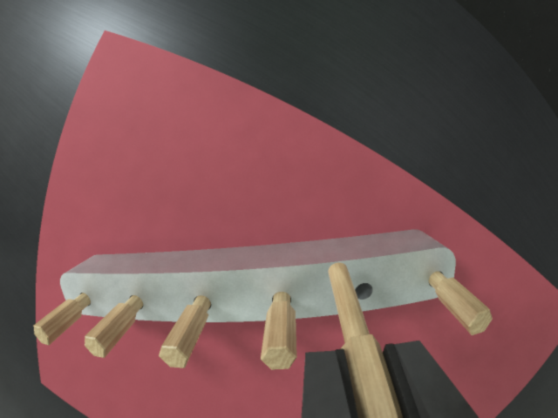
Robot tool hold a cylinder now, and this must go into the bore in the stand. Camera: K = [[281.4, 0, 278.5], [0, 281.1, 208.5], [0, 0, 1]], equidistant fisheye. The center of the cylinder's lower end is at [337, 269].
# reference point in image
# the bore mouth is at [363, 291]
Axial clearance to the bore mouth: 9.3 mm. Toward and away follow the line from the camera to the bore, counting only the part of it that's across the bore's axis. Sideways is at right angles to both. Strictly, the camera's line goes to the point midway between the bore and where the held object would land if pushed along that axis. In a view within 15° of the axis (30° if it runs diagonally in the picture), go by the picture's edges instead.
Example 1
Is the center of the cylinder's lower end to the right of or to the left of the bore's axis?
Left
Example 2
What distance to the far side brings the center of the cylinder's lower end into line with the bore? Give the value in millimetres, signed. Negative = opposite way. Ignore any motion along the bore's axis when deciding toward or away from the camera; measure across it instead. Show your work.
Tip at [337, 269], bore at [363, 291]
Gap along the axis ≈ 9.3 mm
Pushed straight in, it lands at [333, 260]
Its miss has a component of 41.1 px to the near side
Scale that way ≈ 2.19 px/mm
Offset = 41.1 / 2.19 = 18.8 mm
So: 18.8
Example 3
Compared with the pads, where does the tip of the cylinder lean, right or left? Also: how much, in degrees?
0°
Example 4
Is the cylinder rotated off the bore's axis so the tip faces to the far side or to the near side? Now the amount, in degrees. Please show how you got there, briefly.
Tip at [337, 269]
50 mm back along its center line: [371, 394]
If it were straight, that would be at [374, 368]
The difference has a component of 25.7 px to the far side
At about 2.84 px/mm, that's 25.7 / 2.84 = 9.0 mm
Its rear end leans asin(9.0 / 50) = 10° that way, so its tip points to the near side
So: 10° to the near side
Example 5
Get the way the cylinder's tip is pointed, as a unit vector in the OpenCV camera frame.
[0.01, -0.38, 0.92]
